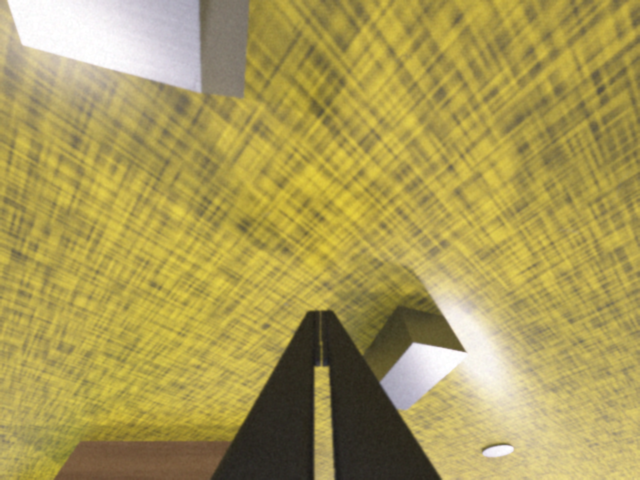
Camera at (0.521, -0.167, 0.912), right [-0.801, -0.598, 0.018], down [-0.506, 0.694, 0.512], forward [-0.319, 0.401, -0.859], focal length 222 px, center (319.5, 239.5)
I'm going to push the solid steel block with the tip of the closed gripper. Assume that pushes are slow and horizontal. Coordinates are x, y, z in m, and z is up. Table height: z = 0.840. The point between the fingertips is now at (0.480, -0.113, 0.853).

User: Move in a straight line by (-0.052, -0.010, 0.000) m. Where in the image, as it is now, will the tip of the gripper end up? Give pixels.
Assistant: (429, 347)

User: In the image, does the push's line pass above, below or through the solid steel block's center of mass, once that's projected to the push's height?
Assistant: Above it

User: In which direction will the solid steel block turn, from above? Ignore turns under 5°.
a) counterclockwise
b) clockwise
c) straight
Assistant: b
